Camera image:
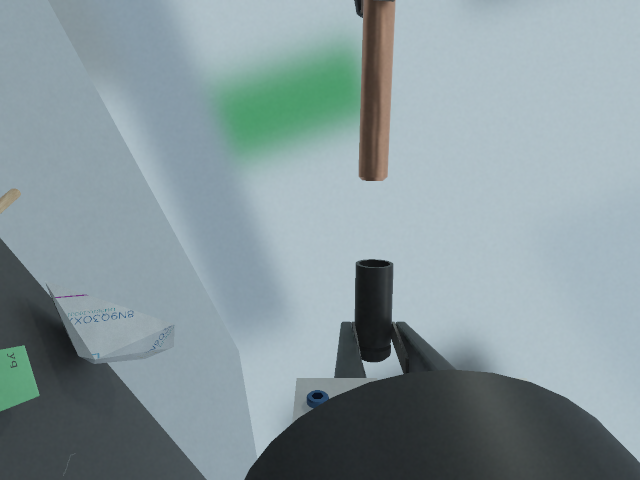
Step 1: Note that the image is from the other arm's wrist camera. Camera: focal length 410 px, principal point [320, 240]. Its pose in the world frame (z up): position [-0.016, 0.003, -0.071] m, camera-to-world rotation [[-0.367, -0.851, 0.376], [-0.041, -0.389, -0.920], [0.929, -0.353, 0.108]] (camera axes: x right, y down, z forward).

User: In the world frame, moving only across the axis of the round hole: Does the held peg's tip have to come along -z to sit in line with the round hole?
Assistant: No
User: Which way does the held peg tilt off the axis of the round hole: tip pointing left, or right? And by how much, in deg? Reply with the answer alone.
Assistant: 1° left
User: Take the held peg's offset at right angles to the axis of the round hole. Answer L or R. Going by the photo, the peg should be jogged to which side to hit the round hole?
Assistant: R
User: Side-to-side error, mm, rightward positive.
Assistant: -1.3 mm
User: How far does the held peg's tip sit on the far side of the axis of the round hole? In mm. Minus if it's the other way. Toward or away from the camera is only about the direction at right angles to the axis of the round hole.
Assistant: 1.0
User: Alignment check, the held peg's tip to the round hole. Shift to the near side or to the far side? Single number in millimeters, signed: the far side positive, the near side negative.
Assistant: -1.0
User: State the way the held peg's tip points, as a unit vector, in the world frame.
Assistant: [-0.74, -0.59, -0.33]
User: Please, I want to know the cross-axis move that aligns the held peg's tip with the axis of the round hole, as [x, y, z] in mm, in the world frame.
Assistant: [-1.0, 0.9, 0.8]
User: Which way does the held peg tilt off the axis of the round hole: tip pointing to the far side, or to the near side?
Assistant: Far side
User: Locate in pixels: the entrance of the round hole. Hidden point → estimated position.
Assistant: [374, 263]
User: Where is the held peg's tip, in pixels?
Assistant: [372, 180]
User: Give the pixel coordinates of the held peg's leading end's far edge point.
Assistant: [372, 179]
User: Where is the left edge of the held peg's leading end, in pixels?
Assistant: [361, 179]
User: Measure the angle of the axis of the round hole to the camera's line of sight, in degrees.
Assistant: 76
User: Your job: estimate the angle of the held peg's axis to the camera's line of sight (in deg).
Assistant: 85
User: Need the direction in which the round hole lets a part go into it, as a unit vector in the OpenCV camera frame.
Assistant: [0.00, 0.98, 0.18]
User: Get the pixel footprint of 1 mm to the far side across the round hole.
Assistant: 0.7
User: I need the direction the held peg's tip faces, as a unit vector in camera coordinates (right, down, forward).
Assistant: [-0.01, 0.97, 0.23]
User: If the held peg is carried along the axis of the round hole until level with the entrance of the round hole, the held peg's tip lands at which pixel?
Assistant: [370, 262]
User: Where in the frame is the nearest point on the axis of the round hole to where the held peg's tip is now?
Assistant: [376, 180]
